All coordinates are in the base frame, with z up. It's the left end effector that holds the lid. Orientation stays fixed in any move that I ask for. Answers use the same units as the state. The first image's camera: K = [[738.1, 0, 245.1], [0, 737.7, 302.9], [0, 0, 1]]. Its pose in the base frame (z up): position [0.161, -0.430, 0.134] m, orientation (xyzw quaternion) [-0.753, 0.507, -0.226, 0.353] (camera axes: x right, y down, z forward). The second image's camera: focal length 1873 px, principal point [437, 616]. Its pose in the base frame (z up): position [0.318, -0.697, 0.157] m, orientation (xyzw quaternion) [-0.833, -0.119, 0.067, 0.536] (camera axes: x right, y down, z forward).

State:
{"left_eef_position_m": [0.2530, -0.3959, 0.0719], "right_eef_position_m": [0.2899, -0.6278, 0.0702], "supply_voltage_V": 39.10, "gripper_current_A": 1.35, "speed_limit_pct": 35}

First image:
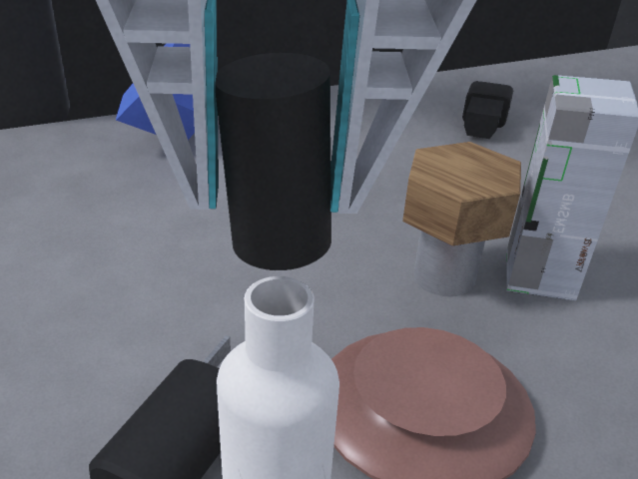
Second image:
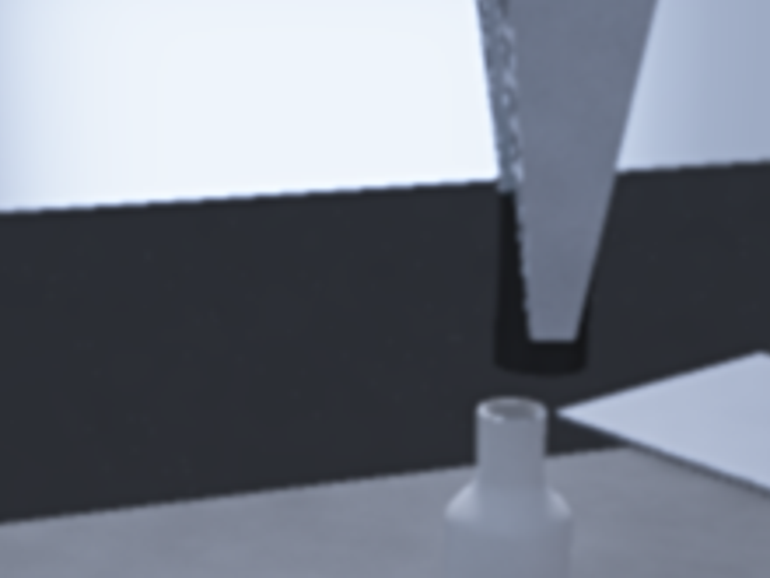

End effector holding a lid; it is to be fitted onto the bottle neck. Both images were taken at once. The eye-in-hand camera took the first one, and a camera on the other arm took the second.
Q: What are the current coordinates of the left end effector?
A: [0.2530, -0.3959, 0.0719]
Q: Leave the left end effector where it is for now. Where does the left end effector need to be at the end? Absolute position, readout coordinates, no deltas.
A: [0.2530, -0.3959, 0.0719]
